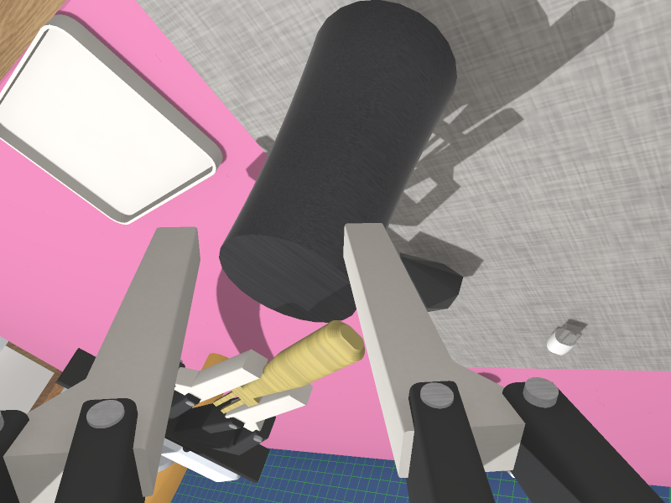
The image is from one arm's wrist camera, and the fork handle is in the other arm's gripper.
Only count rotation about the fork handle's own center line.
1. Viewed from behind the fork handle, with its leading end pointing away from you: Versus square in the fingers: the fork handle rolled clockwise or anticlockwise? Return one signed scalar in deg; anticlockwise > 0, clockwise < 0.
15.8
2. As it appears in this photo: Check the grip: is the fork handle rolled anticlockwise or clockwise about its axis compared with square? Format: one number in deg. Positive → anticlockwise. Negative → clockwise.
-15.8
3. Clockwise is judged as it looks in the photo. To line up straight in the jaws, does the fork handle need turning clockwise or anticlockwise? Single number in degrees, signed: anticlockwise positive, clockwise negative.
15.8
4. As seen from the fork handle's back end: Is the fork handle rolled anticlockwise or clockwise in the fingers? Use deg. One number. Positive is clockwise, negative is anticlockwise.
-15.8
